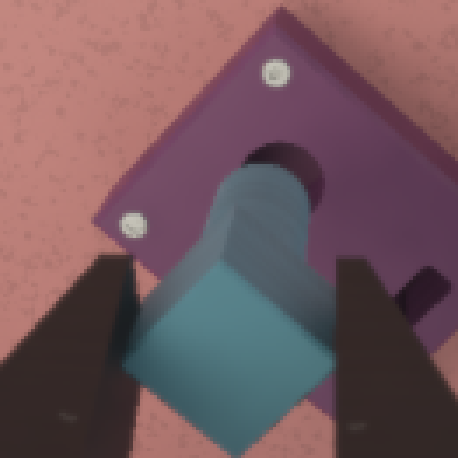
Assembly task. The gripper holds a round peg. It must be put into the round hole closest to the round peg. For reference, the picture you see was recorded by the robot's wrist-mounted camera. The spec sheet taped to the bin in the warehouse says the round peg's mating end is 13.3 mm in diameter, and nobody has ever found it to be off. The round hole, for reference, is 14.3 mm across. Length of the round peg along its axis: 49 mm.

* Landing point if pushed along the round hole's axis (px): (274, 151)
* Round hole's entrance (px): (280, 183)
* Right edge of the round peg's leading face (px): (308, 218)
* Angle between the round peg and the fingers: 21°
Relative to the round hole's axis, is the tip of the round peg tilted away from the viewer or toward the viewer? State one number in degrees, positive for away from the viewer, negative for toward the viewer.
0
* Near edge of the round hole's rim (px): (288, 142)
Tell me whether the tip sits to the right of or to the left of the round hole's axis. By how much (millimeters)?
Left, 2.1 mm
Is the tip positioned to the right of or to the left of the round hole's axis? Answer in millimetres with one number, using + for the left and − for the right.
2.1
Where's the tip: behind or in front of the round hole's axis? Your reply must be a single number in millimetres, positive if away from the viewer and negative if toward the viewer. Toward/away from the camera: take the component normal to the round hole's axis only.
-5.2
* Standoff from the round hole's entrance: 28.7 mm
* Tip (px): (261, 208)
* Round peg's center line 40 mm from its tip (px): (236, 328)
